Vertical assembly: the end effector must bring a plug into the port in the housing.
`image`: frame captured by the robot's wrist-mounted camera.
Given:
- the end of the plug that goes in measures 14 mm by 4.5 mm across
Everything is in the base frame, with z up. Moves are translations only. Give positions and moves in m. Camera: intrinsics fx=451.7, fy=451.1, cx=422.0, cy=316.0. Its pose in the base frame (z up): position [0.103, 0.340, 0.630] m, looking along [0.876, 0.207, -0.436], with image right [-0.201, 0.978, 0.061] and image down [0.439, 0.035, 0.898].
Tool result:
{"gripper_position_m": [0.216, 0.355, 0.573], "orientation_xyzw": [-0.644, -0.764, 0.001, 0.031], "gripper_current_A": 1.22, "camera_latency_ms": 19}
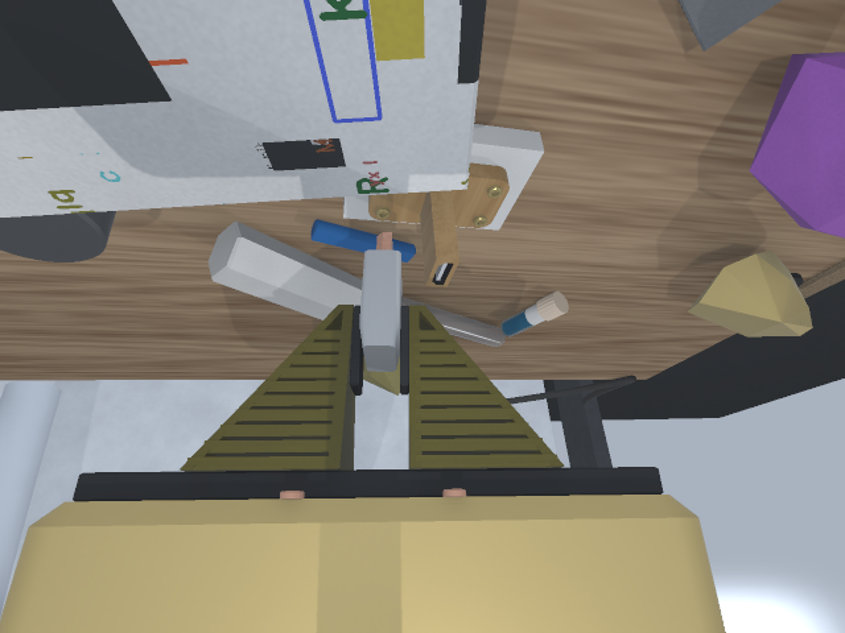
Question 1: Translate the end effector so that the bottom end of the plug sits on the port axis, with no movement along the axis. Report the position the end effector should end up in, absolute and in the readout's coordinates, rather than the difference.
[0.231, 0.377, 0.573]
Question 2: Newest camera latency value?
19 ms
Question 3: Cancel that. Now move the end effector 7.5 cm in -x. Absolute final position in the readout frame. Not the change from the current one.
[0.141, 0.355, 0.573]
